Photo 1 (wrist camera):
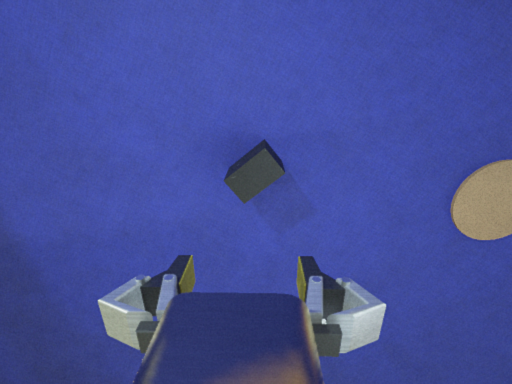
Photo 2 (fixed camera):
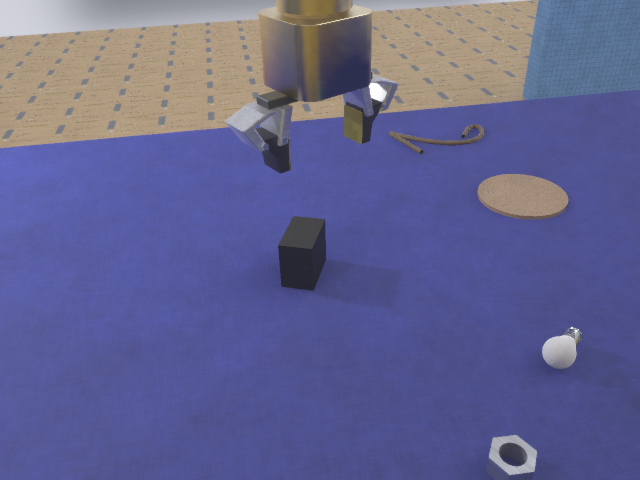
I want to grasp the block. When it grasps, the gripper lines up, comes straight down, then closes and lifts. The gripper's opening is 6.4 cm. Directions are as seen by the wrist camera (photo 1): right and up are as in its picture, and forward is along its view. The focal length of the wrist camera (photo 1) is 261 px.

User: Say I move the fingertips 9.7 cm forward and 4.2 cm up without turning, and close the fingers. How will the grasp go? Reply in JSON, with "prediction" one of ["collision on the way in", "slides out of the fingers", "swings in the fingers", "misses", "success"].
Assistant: {"prediction": "slides out of the fingers"}

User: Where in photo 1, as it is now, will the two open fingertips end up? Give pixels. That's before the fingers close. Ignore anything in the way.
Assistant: (217, 197) and (282, 198)
